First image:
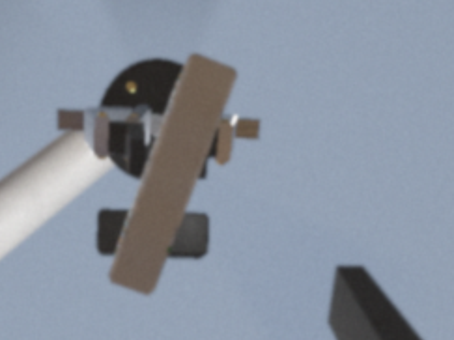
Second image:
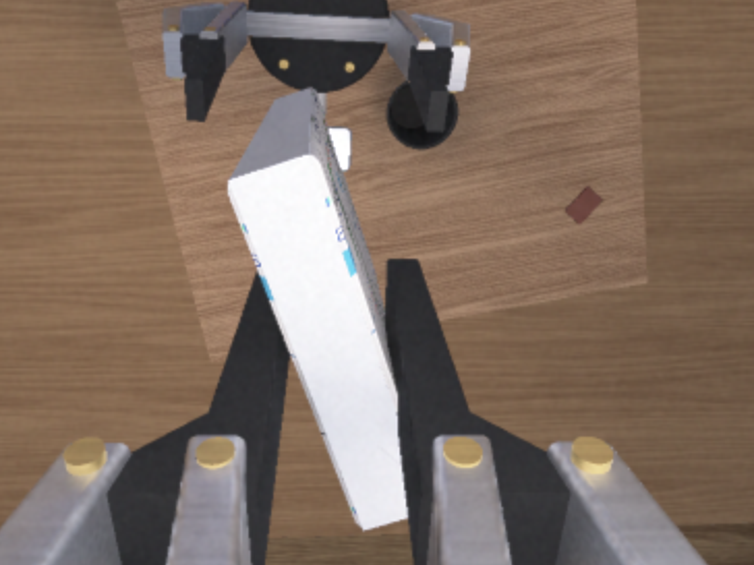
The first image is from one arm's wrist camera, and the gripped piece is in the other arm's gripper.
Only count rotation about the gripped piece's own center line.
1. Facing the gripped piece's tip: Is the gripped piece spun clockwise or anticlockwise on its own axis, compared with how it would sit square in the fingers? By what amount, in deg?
18° clockwise

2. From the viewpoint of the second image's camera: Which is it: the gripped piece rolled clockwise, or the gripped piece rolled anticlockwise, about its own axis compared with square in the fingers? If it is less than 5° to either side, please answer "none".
Anticlockwise

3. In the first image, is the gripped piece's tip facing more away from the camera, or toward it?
Toward

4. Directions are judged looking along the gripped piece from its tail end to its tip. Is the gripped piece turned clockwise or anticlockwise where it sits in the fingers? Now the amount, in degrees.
18° anticlockwise

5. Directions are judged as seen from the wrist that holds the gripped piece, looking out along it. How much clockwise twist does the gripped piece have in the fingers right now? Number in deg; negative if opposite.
-18
